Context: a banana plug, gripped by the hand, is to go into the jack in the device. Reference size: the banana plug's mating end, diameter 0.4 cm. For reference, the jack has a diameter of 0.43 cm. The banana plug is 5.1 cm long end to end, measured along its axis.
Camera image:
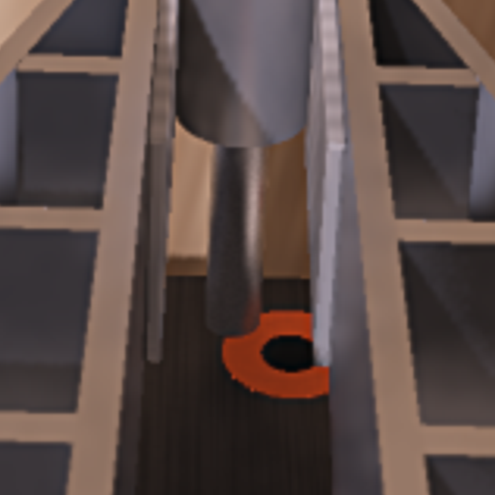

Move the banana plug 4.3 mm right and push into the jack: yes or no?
Yes. It's already straight, so go ahead.

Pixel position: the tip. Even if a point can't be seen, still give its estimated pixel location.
(232, 326)

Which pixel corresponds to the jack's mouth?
(290, 353)

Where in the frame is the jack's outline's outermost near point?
(290, 373)

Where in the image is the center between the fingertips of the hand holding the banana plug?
(244, 20)

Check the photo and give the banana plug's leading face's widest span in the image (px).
39 px

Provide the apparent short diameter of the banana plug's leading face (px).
24 px

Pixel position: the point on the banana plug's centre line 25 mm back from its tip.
(245, 21)

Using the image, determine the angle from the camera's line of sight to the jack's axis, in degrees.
52.2°

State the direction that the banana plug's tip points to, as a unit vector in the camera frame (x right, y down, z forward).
[-0.04, 0.92, 0.40]

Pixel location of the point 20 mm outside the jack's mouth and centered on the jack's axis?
(304, 116)

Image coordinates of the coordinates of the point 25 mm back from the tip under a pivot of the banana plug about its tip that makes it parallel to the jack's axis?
(245, 21)

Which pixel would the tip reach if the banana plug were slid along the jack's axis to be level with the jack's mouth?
(231, 351)
